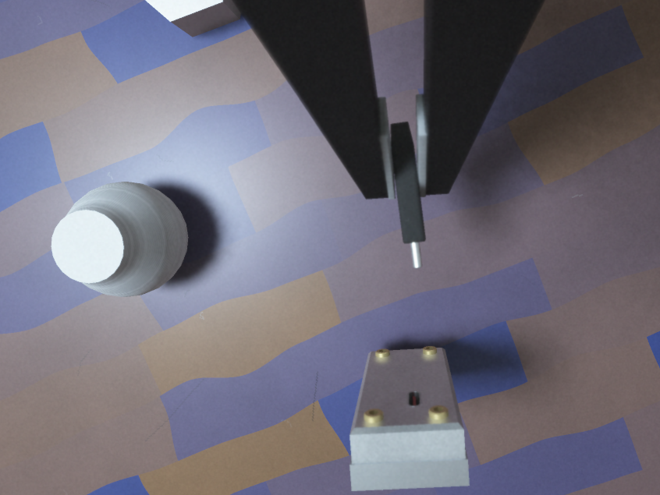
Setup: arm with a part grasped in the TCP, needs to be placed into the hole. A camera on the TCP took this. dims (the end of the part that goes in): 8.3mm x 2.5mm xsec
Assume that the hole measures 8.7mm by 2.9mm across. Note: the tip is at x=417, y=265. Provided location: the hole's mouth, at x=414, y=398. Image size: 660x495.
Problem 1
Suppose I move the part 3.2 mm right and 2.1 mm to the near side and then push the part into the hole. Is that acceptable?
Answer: No. That move goes the wrong way. Swing the part's back end 4° right, pivoting on its tip. Shift the part 3.2 mm left and 2.1 mm to the near side. Then slide it straight in.
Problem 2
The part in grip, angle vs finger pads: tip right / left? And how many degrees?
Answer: 4° right
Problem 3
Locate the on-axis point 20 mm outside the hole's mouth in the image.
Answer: x=409, y=325
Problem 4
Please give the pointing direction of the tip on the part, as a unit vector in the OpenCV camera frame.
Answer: [0.13, 0.99, 0.07]
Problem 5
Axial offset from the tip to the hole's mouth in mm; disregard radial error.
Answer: 35.5 mm
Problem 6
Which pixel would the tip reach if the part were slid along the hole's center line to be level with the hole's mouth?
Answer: x=425, y=394
